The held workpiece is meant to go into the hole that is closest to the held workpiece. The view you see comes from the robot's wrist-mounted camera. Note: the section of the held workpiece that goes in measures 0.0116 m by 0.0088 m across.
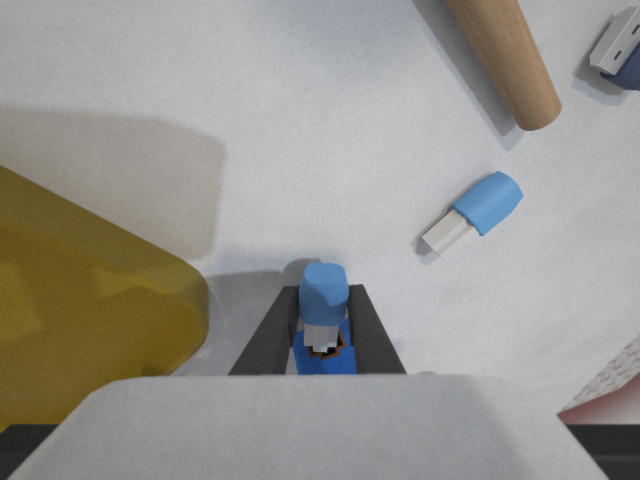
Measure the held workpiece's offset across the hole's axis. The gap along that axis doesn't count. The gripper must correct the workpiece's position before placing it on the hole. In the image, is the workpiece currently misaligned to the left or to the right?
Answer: To the left

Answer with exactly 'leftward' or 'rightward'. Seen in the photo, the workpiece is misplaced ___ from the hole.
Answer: leftward

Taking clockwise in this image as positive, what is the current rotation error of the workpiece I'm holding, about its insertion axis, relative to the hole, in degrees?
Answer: +17.5°

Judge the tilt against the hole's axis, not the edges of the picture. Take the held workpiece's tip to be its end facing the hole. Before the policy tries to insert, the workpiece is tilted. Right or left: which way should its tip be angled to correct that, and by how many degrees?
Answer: Right, 6.2 degrees

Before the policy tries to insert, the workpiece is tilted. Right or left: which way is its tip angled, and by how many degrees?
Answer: Left, 6.2 degrees

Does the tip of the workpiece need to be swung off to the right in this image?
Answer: Yes.
